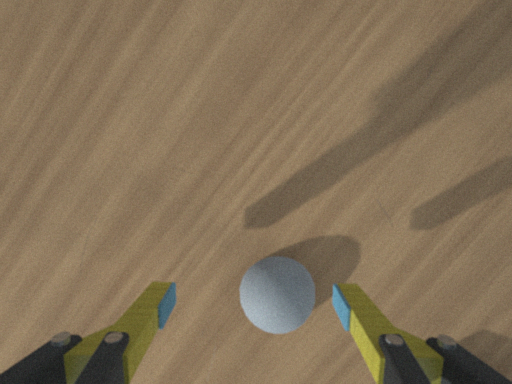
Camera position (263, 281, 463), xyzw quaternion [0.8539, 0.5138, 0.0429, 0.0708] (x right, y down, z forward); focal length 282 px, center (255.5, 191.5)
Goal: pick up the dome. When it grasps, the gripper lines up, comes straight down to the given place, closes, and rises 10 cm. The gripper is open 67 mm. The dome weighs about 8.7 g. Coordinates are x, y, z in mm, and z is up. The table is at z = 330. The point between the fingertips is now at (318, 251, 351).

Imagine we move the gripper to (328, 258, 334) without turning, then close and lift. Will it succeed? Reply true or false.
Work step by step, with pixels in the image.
Open fingertips: (209, 285) and (344, 286)
Their height above the table: 4 mm
Way in: clear.
The fingers overlap it by 15 mm from their tips.
Width at the pads: 36 mm
Once gripped, the pads press on it about 15° from head-on.
Weight: about 8.7 g
Center of mass: (278, 299), 5 mm horizontally from the middle of where it's gripped
The pads can hold that.
Answer: true
